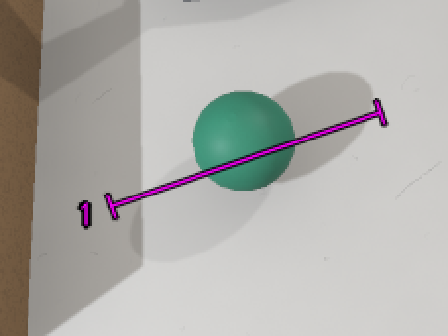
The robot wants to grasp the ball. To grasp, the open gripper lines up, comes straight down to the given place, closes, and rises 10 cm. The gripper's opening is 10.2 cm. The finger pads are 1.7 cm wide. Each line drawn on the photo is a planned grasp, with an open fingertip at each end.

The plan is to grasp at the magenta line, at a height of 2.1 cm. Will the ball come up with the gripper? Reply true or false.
true
